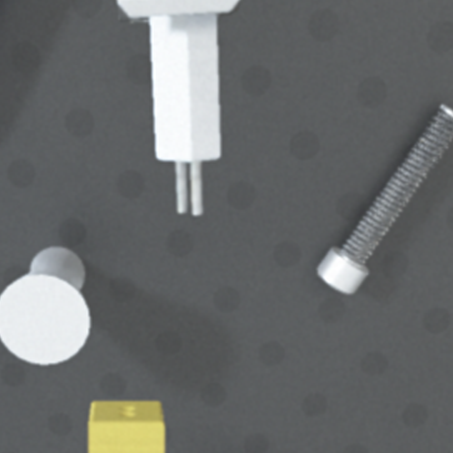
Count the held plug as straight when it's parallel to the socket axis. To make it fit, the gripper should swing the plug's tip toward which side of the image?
Left
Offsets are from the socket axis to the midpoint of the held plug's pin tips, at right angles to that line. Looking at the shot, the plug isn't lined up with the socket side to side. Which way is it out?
Right
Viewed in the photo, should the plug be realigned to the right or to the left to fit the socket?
Left
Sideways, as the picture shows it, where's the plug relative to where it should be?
Too far right
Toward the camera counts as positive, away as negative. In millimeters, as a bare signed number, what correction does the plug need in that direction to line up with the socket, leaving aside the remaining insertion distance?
-4
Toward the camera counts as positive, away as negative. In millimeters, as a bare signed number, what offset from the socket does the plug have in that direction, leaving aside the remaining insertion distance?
4
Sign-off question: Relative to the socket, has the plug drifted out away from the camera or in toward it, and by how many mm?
In toward the camera, 4 mm
